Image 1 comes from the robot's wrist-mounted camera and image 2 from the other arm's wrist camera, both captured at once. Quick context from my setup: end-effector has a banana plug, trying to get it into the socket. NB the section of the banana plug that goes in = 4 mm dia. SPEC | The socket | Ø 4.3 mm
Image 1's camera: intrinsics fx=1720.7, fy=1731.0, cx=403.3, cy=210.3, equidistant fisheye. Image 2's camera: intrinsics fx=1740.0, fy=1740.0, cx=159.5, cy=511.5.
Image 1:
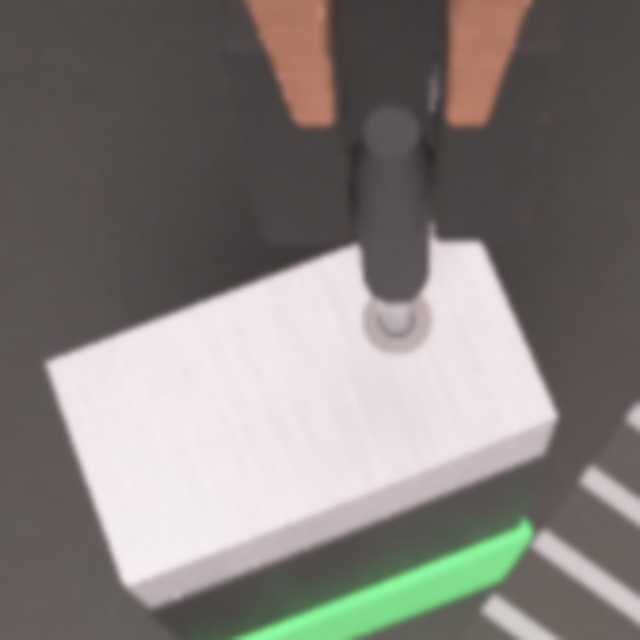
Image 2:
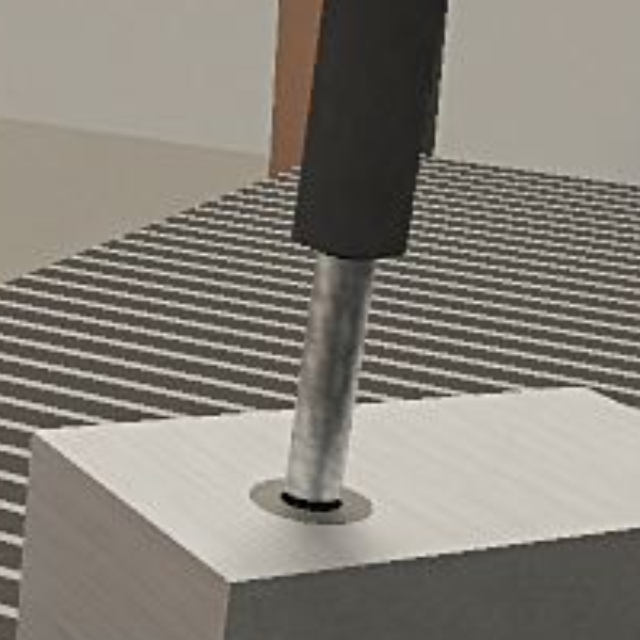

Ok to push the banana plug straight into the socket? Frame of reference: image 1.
Yes. It's lined up and straight, so slide it straight in.
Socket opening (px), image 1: (397, 320)
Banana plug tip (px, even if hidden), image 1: (397, 319)
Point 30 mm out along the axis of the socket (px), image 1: (396, 235)
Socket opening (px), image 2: (311, 500)
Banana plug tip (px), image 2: (311, 498)
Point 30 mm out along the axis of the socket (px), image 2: (372, 60)
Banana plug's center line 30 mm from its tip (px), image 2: (375, 58)
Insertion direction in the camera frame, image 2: [-0.10, 0.93, 0.36]
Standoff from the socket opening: 0 mm
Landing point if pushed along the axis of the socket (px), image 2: (311, 500)
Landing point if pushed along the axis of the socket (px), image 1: (397, 320)
